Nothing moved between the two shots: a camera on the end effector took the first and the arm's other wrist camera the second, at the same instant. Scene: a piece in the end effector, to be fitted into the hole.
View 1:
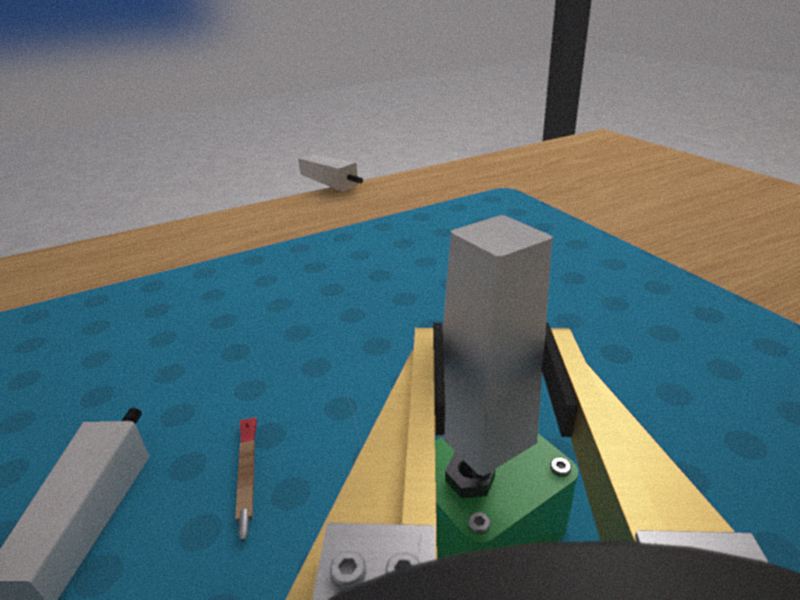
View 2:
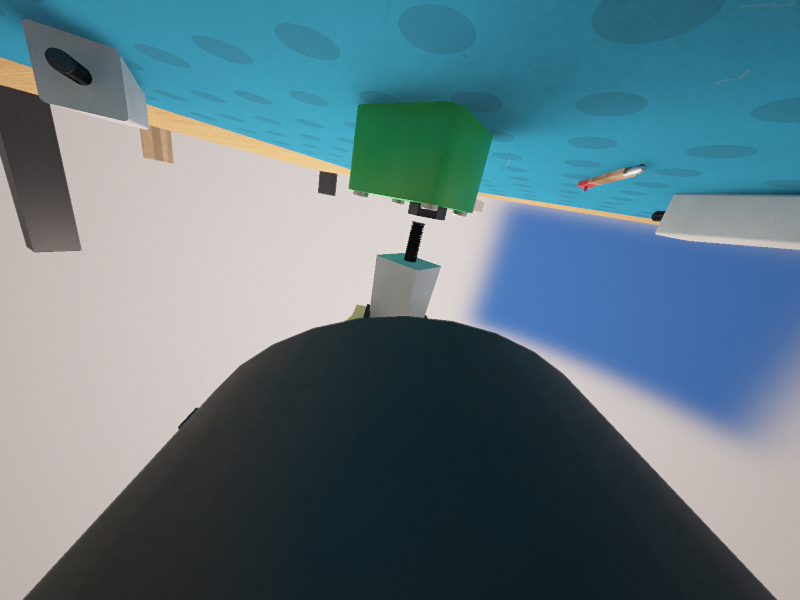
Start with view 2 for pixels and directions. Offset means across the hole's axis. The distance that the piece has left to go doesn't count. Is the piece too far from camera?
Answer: No
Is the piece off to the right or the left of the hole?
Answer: It's off to the left.
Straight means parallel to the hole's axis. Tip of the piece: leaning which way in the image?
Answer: Right
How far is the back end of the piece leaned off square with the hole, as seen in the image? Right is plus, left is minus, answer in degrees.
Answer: -2°
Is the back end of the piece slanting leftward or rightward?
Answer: It slants leftward.
